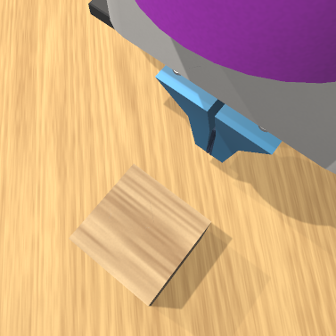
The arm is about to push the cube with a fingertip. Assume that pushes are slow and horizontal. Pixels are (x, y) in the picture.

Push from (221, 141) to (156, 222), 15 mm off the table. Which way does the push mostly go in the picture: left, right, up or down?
down

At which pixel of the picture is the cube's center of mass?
(142, 238)

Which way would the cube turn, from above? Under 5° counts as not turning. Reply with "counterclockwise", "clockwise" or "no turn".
no turn
